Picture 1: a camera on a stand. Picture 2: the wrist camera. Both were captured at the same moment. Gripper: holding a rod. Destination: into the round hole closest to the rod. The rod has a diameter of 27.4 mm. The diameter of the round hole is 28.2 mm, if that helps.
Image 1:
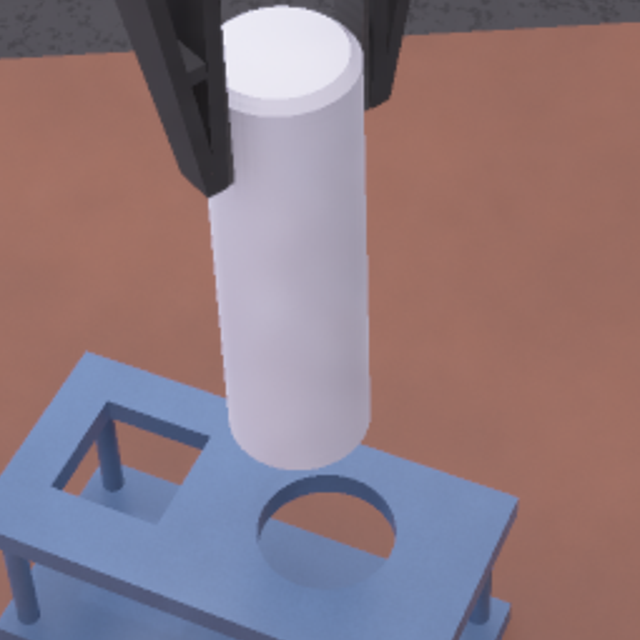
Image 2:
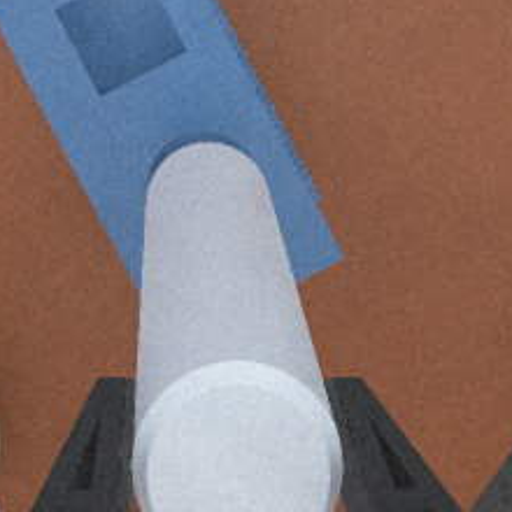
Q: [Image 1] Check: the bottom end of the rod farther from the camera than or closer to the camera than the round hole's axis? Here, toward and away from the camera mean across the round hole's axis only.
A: Farther

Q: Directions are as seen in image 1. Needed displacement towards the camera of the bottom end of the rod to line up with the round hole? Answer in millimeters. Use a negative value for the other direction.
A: +6.0

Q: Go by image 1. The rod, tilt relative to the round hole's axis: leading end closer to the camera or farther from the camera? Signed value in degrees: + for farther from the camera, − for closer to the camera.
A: -1

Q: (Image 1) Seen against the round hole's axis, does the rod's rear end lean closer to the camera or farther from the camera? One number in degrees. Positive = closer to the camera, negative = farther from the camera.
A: -1

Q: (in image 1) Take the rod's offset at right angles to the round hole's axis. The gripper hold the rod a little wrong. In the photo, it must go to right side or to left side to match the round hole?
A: Right side
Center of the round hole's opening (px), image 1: x=326, y=530
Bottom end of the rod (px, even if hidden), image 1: x=300, y=421
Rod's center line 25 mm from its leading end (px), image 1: x=295, y=335
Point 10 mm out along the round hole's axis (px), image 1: x=325, y=501
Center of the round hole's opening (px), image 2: x=203, y=186
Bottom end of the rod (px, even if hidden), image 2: x=207, y=200
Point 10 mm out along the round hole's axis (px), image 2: x=204, y=201
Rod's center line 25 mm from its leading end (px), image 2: x=212, y=248
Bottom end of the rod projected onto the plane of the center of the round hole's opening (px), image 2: x=203, y=157
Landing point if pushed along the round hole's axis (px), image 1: x=304, y=507
